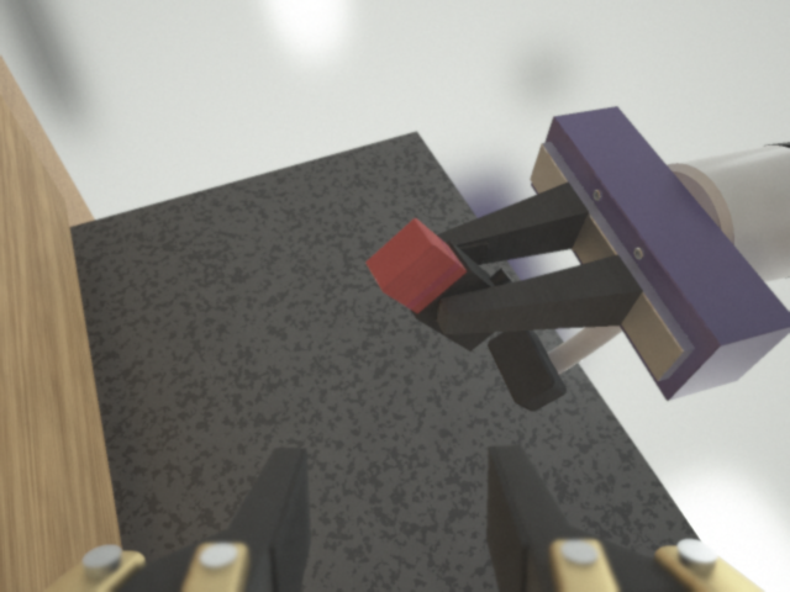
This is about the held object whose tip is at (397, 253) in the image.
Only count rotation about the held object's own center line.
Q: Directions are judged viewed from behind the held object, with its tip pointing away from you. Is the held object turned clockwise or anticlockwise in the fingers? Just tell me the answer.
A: Clockwise

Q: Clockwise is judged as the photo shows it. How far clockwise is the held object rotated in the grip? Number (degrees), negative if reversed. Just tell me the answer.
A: -9

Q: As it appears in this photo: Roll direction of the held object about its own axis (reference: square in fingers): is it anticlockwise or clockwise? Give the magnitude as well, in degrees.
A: Anticlockwise, 9 degrees

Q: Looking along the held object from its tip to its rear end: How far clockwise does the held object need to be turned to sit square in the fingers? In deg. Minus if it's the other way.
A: 9
